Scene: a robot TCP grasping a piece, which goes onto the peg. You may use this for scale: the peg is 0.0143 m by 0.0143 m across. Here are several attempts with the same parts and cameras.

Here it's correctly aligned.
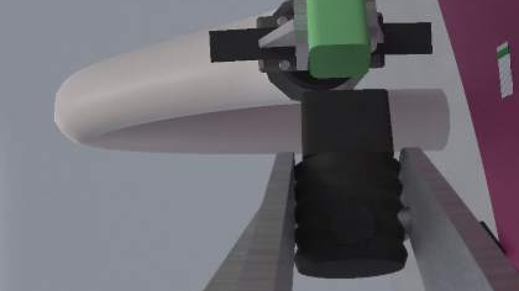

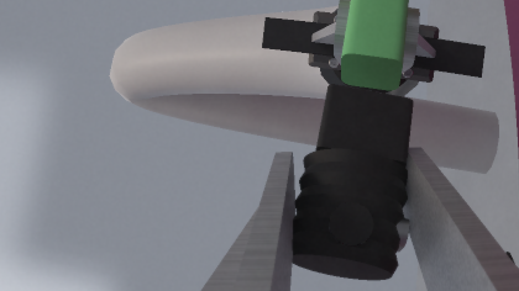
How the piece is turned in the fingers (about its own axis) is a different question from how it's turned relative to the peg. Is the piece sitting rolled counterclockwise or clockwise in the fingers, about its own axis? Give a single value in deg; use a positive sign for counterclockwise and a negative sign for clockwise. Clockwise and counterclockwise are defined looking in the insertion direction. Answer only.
-4.2

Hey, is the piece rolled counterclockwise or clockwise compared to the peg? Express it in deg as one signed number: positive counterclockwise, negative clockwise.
-5.1

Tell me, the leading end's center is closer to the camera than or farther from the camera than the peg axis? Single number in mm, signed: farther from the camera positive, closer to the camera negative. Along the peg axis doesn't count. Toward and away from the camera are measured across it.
-1.8

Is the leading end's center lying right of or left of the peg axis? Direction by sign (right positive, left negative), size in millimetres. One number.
0.1
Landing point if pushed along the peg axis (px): x=371, y=68
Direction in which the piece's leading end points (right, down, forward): [0.21, -0.90, 0.37]

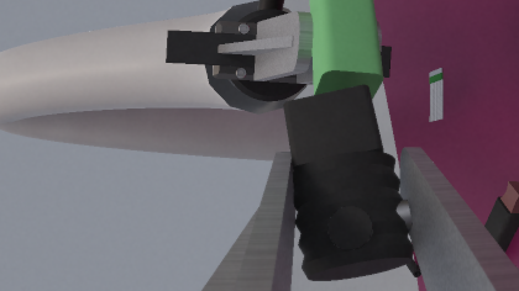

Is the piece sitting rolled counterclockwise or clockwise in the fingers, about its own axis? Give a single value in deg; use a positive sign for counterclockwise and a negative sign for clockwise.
7.8

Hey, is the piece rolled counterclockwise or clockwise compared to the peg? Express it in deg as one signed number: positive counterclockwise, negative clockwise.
20.0

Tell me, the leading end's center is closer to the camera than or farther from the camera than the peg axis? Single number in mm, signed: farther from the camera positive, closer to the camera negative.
-1.6

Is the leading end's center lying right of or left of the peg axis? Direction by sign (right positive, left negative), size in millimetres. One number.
-4.3
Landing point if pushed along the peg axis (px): x=329, y=85
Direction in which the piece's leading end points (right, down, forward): [-0.12, -0.91, 0.39]

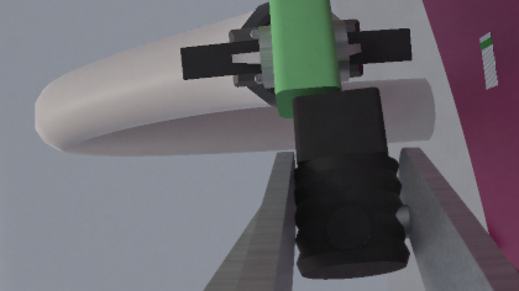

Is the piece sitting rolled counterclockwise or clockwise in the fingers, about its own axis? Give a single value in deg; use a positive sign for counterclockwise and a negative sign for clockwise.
5.7

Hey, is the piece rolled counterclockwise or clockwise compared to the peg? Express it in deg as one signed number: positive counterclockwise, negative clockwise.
5.8

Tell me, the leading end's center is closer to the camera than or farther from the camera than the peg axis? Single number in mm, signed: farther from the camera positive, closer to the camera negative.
2.0

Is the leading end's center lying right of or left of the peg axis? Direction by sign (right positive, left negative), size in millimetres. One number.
6.3
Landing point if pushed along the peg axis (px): x=337, y=104
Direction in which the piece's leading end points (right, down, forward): [-0.04, -0.92, 0.39]

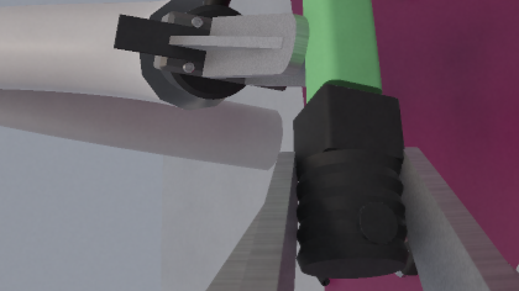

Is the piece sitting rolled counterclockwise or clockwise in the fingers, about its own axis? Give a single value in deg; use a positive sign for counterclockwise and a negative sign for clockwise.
-24.8

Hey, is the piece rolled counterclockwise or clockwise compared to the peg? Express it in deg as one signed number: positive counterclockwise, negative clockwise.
0.0

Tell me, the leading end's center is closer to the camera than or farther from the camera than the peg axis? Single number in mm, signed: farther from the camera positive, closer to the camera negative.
0.0

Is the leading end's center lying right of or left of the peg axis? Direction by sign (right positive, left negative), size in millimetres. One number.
-0.1
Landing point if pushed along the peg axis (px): x=343, y=98
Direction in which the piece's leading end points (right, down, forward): [0.01, -0.91, 0.42]
